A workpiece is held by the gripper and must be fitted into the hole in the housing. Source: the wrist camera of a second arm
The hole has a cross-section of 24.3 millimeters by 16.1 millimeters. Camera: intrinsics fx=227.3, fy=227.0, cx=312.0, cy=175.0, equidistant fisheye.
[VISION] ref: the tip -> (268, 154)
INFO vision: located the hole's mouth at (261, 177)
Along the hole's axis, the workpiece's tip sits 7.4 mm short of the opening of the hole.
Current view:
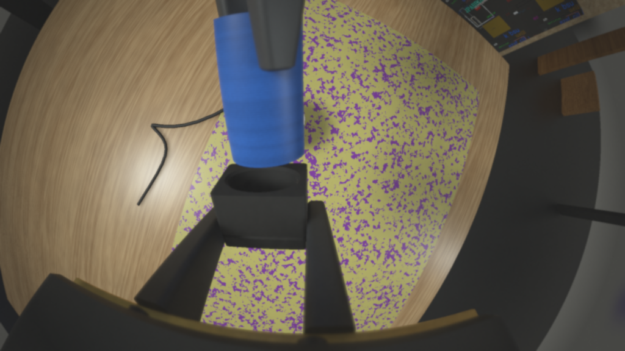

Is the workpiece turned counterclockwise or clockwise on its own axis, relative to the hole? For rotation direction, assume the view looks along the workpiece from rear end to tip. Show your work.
Across its tip, its midline runs from (233, 157) to (304, 150)
Matched to the hole, that would run from (234, 154) to (304, 153)
So it's rolled about 10° counterclockwise
Final answer: Counterclockwise

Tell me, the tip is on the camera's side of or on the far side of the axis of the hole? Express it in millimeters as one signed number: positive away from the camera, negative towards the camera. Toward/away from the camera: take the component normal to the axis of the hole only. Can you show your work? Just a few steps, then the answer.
Tip at (268, 154), hole at (261, 177)
Gap along the axis ≈ 7.4 mm
Pushed straight in, it lands at (270, 173)
Its miss has a component of 2.9 px away from the camera
Scale that way ≈ 1.41 px/mm
Offset = 2.9 / 1.41 = 2.1 mm
Final answer: 2.1

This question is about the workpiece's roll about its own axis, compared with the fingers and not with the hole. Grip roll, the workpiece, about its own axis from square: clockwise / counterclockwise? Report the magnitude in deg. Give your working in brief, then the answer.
Across its tip, its midline runs from (233, 157) to (304, 150)
Square in the fingers, that would run from (235, 165) to (298, 144)
So it's rolled about 26° clockwise
Final answer: 26° clockwise

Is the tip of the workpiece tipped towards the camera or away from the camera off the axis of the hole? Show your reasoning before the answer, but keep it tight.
Tip at (268, 154)
20 mm back along its center line: (262, 94)
If it were straight, that would be at (263, 93)
The difference has a component of 1.0 px towards the camera
At about 0.47 px/mm, that's 1.0 / 0.47 = 2.1 mm
Its rear end leans asin(2.1 / 20) = 6° that way, so its tip points away from the camera
Final answer: Away

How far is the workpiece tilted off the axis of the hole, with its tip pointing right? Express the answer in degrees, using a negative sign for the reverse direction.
1

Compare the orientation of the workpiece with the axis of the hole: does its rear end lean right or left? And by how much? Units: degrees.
1° left

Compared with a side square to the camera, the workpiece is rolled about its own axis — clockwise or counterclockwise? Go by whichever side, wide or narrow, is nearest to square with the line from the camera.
Clockwise
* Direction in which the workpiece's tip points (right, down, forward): [0.00, 0.82, 0.58]
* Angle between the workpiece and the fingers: 0°
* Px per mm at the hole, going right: 3.0
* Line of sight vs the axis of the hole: 61°
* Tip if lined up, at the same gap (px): (259, 157)
